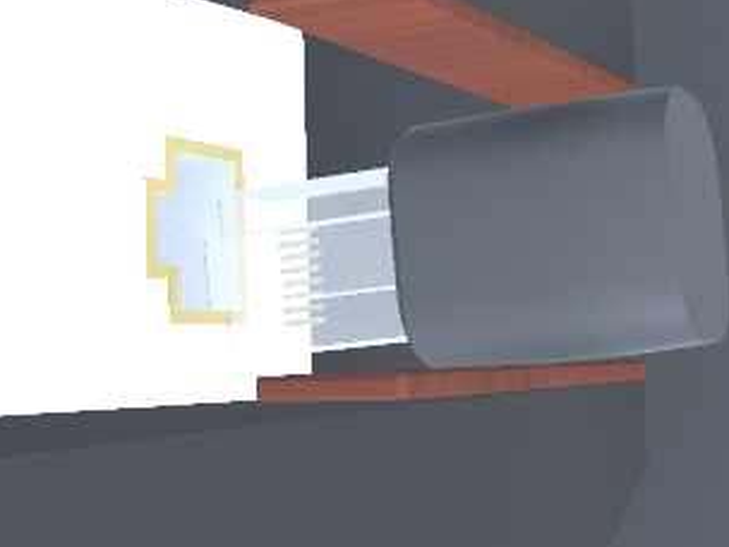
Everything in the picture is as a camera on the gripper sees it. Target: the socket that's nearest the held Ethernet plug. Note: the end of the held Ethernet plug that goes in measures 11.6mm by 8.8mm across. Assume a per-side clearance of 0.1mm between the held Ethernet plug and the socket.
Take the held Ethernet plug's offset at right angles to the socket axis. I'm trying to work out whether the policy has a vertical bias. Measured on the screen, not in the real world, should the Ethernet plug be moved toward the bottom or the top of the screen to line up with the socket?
Top
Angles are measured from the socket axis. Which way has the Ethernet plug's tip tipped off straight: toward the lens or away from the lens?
Toward the lens, by 4°.
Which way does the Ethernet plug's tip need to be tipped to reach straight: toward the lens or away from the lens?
Away from the lens, by 4°.
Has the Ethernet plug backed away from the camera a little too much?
No
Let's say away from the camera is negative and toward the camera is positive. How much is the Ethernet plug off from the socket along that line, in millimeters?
+2.8 mm
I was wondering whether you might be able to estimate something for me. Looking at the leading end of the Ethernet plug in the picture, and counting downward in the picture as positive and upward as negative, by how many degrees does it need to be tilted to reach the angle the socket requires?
-4°
